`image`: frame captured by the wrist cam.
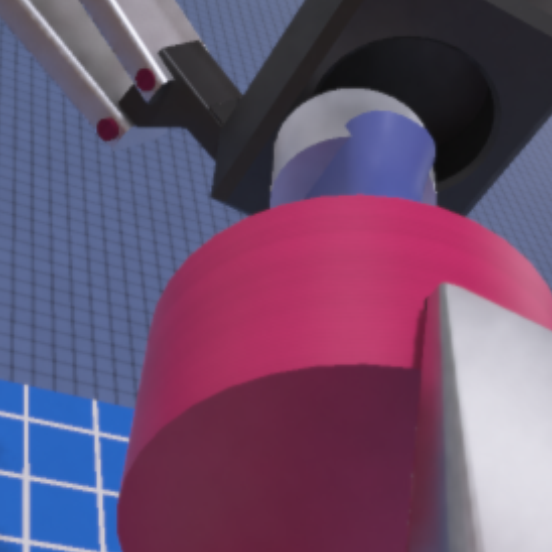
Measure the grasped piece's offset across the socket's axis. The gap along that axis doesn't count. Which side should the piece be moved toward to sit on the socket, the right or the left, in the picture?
right

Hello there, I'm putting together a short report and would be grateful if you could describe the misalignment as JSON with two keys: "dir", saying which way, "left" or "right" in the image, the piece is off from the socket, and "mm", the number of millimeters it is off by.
{"dir": "left", "mm": 8.4}

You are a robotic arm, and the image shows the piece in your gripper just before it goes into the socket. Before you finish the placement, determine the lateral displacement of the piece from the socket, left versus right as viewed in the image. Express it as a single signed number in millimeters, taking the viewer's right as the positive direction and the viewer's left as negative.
-8.4 mm

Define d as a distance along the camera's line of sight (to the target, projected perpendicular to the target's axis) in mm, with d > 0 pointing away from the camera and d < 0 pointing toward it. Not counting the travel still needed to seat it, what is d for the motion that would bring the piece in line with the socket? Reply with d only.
-4.3
